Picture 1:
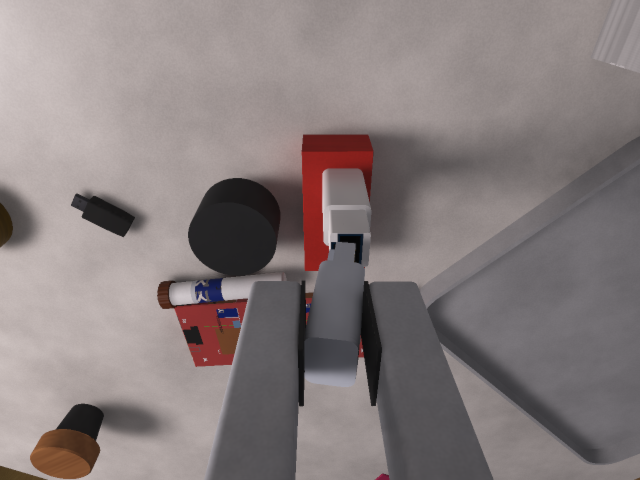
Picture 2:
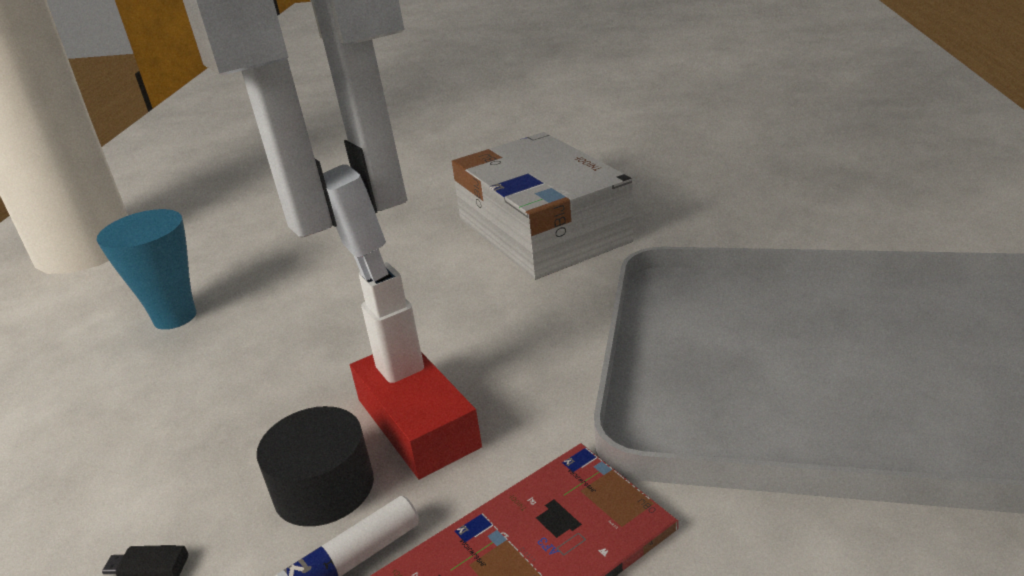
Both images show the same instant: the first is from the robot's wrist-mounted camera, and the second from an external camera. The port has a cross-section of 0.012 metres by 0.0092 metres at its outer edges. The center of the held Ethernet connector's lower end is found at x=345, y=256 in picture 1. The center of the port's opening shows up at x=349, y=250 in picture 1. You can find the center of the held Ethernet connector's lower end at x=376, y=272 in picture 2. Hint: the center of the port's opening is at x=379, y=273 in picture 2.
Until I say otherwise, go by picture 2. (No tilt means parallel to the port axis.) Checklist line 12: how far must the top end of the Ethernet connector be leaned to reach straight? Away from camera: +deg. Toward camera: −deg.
3°
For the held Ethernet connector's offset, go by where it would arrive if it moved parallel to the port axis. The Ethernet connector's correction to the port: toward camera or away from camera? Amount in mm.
Away from camera, 1.6 mm.
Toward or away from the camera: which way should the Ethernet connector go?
Away from the camera
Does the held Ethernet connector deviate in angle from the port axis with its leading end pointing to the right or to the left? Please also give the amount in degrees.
8° right
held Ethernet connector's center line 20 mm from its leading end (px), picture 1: x=339, y=294
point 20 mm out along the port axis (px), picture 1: x=354, y=287
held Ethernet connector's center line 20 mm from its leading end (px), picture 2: x=360, y=233
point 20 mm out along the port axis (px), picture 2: x=370, y=232
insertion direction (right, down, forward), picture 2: [0.10, 0.85, 0.53]
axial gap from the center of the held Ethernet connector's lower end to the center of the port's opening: 1.9 mm
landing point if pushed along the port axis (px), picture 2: x=376, y=276
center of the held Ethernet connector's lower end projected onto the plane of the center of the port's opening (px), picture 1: x=344, y=252
